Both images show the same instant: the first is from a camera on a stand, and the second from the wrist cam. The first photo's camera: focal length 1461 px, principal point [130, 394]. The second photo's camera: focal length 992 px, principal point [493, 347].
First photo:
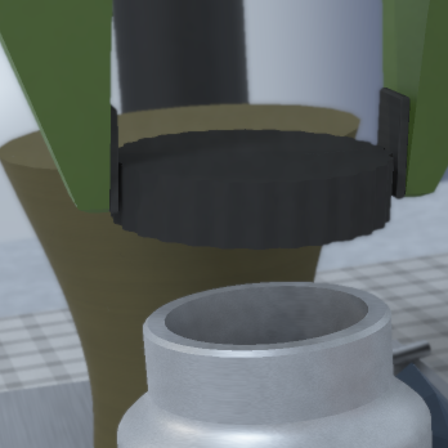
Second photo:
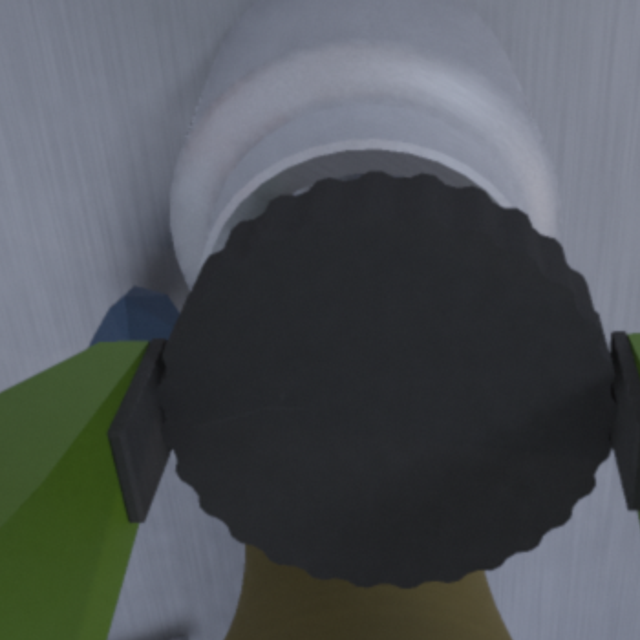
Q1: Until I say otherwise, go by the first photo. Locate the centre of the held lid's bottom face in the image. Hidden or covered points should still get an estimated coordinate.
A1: [249, 214]
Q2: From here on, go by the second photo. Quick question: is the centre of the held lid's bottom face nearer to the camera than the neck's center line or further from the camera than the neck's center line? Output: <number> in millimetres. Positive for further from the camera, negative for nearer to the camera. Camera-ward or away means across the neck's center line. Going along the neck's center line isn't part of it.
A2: -3
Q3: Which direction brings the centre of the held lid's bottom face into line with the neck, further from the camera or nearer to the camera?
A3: further
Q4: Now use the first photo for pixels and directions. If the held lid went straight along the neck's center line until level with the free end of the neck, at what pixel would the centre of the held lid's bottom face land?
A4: [256, 318]
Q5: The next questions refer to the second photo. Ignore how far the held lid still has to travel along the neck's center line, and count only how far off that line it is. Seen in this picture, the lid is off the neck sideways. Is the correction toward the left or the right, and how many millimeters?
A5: Toward the left, 3 mm
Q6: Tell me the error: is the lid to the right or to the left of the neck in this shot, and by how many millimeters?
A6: To the right, 3 millimeters
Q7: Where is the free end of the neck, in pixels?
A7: [373, 302]
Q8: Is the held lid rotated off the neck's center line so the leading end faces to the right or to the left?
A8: right
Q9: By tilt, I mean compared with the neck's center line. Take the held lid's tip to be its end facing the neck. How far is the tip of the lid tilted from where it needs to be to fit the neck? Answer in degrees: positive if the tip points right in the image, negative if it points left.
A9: +4°
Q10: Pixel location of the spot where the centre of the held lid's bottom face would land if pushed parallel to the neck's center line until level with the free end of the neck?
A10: [389, 287]
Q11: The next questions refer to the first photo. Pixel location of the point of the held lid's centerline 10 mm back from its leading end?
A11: [250, 167]
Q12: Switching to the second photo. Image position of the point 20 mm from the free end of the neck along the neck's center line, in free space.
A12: [375, 375]
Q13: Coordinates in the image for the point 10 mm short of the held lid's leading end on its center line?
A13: [391, 411]
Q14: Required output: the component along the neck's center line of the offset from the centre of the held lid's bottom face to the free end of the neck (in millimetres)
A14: 23 mm
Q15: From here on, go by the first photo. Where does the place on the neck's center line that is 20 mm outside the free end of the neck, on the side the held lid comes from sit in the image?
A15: [260, 222]
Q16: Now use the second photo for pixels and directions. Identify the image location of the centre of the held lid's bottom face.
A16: [395, 368]
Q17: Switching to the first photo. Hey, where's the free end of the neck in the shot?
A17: [265, 313]
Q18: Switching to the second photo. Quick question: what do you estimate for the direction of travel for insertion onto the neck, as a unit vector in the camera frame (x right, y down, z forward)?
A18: [-0.12, -0.55, 0.83]
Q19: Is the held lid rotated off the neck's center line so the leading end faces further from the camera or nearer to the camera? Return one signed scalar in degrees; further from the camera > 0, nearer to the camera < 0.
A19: +2
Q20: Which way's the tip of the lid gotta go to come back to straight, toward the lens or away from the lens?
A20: Toward
